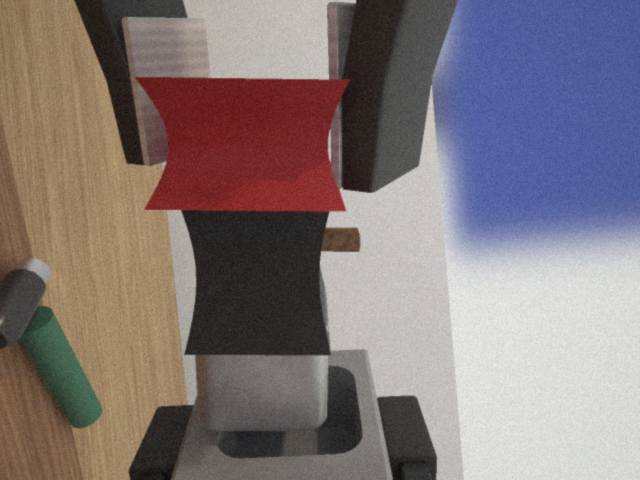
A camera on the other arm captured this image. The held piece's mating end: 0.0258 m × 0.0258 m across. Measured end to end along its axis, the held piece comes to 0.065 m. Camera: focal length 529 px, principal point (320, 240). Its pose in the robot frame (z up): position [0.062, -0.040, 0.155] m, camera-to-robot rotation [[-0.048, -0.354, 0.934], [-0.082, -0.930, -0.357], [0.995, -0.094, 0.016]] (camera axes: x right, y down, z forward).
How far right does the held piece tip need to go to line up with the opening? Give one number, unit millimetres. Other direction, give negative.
5.1

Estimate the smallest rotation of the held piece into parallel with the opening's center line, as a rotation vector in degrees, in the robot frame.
[-3, 0, 6]

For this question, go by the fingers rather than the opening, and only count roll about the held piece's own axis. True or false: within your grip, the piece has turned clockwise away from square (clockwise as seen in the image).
False

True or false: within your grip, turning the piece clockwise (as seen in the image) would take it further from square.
False

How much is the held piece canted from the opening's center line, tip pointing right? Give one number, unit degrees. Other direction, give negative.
-3

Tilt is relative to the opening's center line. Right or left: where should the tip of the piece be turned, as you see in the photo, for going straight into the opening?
right

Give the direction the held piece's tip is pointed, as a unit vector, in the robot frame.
[-0.10, -0.99, -0.10]

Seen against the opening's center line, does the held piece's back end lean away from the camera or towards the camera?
Away

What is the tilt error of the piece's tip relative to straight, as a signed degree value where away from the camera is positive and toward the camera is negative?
-6°

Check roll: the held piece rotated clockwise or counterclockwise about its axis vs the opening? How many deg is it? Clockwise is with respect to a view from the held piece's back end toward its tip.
0°

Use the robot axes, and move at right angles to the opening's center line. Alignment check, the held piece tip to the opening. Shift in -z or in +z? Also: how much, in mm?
+z, 5.2 mm

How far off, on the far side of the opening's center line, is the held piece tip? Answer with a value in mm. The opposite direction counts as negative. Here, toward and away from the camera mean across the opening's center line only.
1.6

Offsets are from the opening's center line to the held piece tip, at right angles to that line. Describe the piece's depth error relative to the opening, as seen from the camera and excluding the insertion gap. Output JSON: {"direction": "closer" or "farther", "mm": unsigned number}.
{"direction": "farther", "mm": 1.6}
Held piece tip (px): (266, 397)
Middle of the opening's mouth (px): (291, 406)
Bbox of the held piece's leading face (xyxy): [198, 369, 324, 431]
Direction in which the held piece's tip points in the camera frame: [-0.01, 0.97, 0.25]
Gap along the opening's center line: 1.9 mm
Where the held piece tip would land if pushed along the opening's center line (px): (267, 404)
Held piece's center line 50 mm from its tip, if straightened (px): (247, 172)
